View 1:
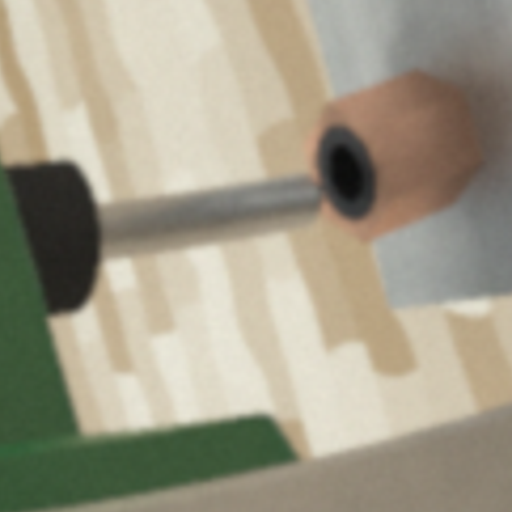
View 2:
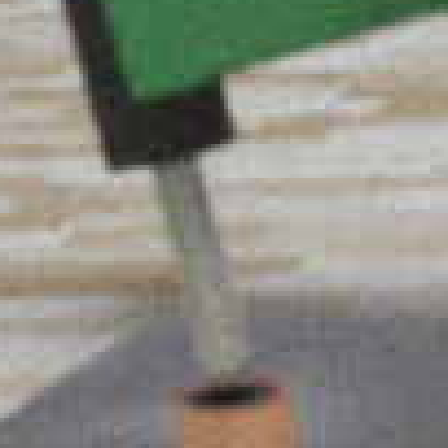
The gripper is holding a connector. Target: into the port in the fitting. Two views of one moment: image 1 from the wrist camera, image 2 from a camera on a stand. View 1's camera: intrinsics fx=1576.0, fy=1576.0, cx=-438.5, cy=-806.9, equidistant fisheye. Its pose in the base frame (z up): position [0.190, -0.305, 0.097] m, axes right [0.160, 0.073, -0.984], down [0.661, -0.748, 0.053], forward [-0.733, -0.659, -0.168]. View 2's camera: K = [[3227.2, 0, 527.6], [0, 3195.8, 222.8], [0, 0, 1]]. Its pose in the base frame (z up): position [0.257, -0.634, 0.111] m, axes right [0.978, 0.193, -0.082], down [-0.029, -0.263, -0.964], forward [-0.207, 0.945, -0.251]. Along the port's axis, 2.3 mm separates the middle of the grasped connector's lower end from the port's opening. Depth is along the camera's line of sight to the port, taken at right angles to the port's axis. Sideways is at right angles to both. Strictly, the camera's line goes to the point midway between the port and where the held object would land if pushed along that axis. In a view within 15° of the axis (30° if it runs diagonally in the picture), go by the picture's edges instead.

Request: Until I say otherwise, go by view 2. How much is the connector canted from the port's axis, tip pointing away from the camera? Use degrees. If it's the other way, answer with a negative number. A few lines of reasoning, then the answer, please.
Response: If it were straight, the connector would be seen about 73° from end-on
It's seen about 78° from end-on
Its back end leans 78 - 73 = 5° away from the camera, so its tip points toward the camera
Answer: -5
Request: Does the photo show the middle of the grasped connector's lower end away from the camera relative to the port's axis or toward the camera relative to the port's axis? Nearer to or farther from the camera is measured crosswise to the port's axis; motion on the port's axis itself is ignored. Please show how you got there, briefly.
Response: View 2: tip at (229, 373), port at (228, 396)
View 1: tip at (312, 198), port at (346, 172)
Let g be the gap along the axis, d the offset away from view 2's camera, and s the offset to the right in view 2
s ≈ 0.3 mm
In view 2 it looks 1.8 mm out along the axis: 0.96 g + 0.29 d = 1.8
In view 1 it looks 2.7 mm out along the axis: 0.85 g - 0.49 d - 0.21 s = 2.7
Solving: g = 2.3 mm, d = -1.6 mm
Answer: Toward
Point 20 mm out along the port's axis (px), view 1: (83, 263)
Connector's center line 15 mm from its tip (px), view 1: (111, 231)
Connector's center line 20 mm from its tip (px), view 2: (165, 129)
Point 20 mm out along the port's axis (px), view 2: (201, 152)
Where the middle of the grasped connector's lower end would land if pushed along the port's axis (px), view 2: (233, 401)
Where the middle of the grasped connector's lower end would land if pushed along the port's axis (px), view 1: (340, 187)
